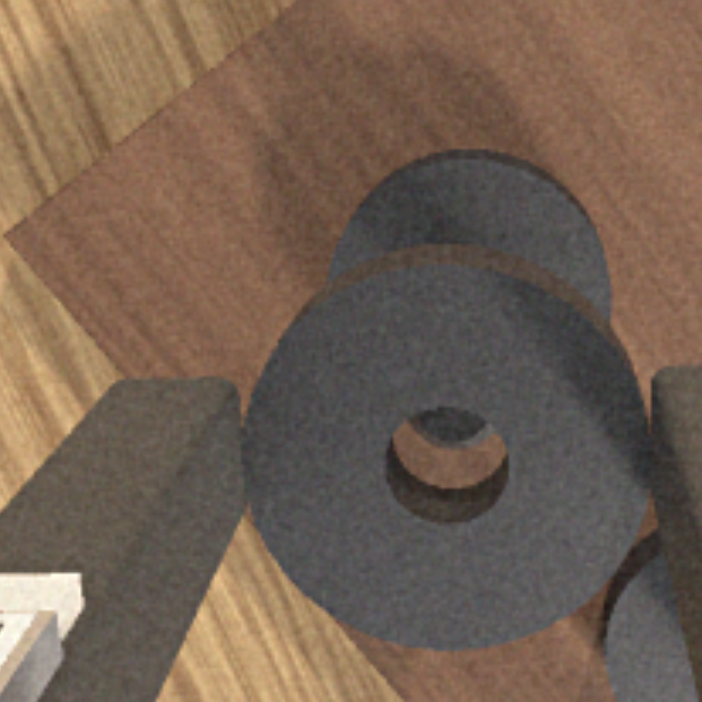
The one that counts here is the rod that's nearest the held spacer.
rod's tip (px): x=453, y=407
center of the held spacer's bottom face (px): x=451, y=433
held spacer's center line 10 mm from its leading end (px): x=446, y=466
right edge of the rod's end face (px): x=489, y=412
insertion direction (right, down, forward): [0.01, -0.33, 0.94]
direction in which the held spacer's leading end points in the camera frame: [0.01, -0.33, 0.94]
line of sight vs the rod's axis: 18.6 deg
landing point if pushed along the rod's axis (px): x=456, y=401
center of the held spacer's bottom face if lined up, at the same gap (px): x=448, y=439
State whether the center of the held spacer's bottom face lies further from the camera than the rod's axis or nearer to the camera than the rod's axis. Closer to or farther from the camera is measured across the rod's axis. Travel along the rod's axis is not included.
nearer
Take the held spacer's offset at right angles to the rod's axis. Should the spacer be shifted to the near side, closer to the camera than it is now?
No
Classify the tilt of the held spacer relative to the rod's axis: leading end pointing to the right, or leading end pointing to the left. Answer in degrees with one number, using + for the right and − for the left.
-0.2
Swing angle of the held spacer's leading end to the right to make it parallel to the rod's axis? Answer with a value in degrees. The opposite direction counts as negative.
0.2
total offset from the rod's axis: 0.8 mm
